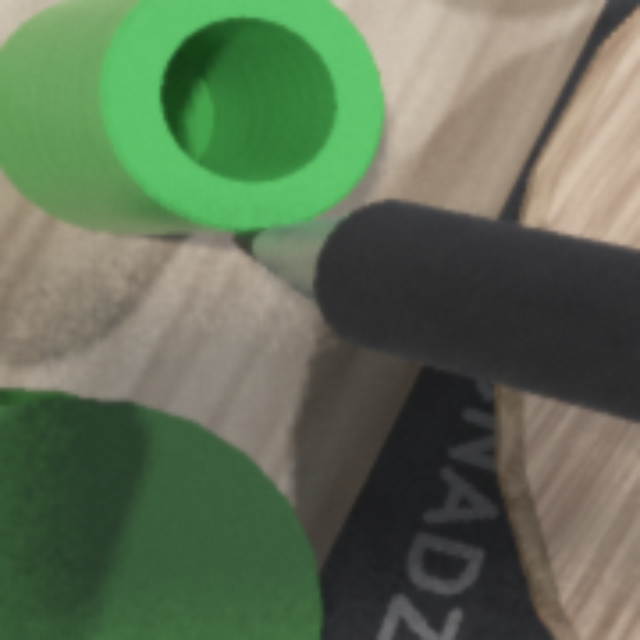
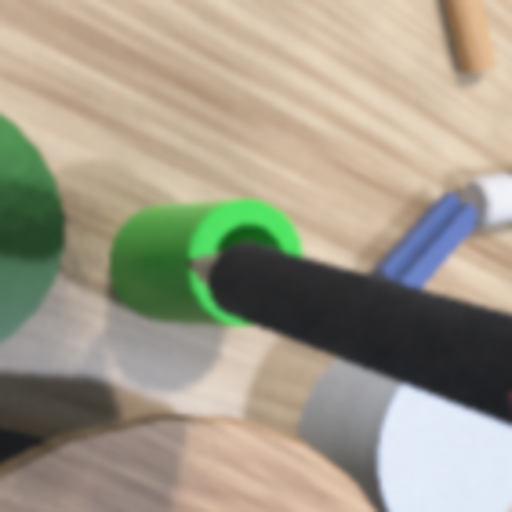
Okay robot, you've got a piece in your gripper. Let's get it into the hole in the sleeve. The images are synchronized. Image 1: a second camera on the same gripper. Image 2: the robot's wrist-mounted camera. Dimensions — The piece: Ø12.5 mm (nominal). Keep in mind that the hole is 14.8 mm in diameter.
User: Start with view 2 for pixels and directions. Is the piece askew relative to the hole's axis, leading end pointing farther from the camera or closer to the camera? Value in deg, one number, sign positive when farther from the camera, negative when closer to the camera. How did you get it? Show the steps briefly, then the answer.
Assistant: If it were straight, the piece would be seen about 29° from end-on
It's seen about 23° from end-on
Its back end leans 29 - 23 = 6° closer to the camera, so its leading end points farther from the camera
Answer: +6
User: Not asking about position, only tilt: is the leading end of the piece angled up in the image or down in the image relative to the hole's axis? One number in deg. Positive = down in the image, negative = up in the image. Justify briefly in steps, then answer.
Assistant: Leading end at (189, 261)
50 mm back along its center line: (332, 309)
If it were straight, that would be at (370, 260)
The difference has a component of 47.8 px down in the image
At about 6.94 px/mm, that's 47.8 / 6.94 = 6.9 mm
Its back end leans asin(6.9 / 50) = 8° that way, so its leading end points up in the image
Answer: -8
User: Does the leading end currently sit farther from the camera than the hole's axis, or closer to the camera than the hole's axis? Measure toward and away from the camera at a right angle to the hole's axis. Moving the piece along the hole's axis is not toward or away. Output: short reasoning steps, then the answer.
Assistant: View 2: leading end at (189, 261), hole at (250, 263)
View 1: leading end at (239, 239), hole at (251, 100)
Let g be the gap along the axis, d the offset away from view 2's camera, and s the offset downward in view 2
s ≈ -0.3 mm
In view 2 it looks -9.9 mm out along the axis: 0.53 g + 0.85 d = -9.9
In view 1 it looks 11.9 mm across the axis (down is positive): -0.96 d + 0.27 s = 11.9
Solving: g = 1.3 mm, d = -12.5 mm
Answer: closer
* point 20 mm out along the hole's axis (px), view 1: (356, 88)
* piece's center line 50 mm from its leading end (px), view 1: (609, 328)
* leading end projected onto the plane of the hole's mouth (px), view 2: (185, 262)
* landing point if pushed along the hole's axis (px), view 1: (233, 239)
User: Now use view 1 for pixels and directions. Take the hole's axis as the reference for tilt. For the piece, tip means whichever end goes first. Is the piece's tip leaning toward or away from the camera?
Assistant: It's leaning toward the camera.
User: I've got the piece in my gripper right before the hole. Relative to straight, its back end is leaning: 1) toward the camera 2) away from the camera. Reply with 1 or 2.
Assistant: 2
